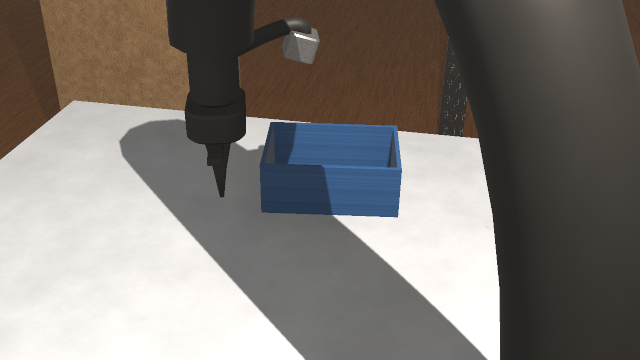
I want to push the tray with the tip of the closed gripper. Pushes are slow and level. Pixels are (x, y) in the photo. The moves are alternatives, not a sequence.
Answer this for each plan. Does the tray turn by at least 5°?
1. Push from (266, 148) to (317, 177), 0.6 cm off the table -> Yes.
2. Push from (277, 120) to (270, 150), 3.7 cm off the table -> Yes.
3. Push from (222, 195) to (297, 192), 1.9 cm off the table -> Yes.
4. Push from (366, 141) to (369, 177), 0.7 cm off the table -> Yes.
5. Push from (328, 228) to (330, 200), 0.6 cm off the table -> No.
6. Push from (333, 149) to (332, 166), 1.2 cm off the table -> No.
